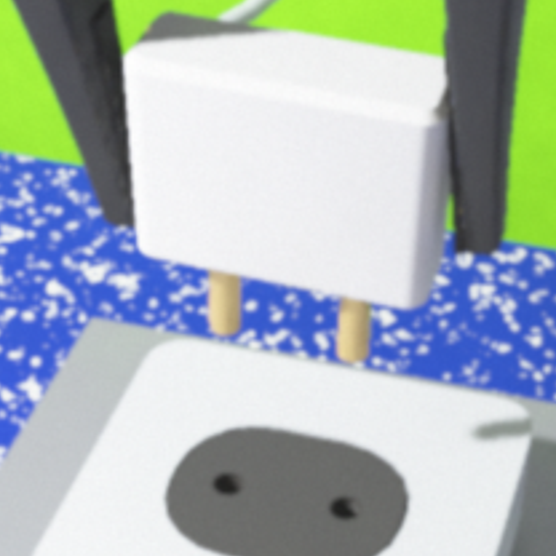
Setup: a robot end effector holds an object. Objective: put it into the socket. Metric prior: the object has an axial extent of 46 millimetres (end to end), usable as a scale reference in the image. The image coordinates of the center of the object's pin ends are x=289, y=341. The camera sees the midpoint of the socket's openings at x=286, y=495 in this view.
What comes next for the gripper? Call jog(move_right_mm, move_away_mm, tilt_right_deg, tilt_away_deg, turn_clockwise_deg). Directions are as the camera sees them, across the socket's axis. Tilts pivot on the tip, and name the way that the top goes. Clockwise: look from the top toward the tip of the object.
jog(-0.6, -2.1, -1, 3, 0)
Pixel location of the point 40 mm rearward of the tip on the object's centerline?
x=292, y=98
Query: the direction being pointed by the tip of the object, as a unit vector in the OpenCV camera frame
[0.00, 0.64, 0.77]
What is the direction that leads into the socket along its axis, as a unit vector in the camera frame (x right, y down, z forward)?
[0.02, 0.68, 0.73]
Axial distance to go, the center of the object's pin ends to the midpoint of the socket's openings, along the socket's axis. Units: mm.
28.7 mm
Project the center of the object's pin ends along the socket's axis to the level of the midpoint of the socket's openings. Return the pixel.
x=290, y=486
